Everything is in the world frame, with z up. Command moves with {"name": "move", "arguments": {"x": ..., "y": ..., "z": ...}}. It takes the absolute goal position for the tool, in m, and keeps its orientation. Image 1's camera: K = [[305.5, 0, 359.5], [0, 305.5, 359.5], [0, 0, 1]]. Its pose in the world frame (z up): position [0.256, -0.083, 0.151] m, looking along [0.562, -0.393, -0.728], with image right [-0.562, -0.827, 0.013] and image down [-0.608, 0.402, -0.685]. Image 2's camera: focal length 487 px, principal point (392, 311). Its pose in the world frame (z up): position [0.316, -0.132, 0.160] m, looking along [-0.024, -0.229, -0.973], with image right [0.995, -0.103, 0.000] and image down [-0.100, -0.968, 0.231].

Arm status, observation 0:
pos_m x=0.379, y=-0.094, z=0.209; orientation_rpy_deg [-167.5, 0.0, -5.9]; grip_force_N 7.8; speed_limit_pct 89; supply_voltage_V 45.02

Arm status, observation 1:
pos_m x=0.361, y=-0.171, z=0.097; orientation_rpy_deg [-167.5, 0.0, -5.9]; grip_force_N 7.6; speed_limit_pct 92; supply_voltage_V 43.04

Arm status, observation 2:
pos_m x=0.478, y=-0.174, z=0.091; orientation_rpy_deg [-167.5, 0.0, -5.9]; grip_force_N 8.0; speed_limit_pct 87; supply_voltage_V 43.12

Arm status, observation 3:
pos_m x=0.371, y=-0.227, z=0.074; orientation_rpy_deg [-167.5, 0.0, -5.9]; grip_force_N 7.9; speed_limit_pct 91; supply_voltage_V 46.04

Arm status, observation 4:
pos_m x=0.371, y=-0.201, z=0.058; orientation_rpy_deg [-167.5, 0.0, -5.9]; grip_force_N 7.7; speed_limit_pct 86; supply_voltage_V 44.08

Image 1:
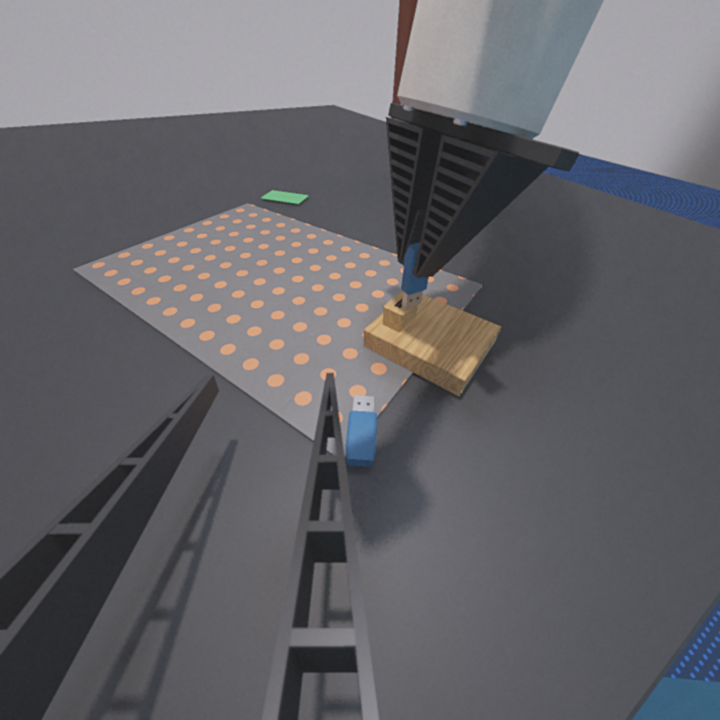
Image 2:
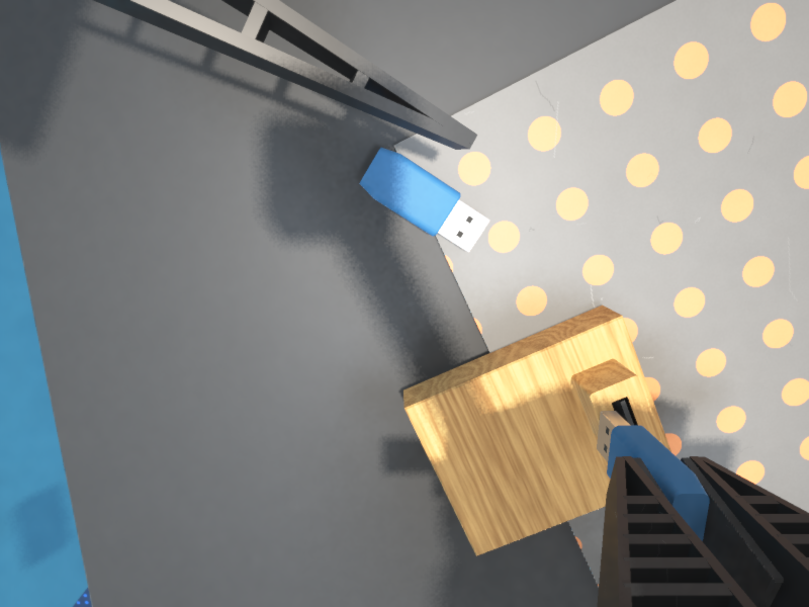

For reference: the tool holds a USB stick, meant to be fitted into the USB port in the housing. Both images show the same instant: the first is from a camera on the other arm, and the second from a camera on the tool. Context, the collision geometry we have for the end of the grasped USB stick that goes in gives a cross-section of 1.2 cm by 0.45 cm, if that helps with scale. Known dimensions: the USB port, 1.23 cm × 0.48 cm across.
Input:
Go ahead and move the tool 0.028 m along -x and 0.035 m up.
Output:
{"name": "move", "arguments": {"x": 0.343, "y": -0.201, "z": 0.093}}
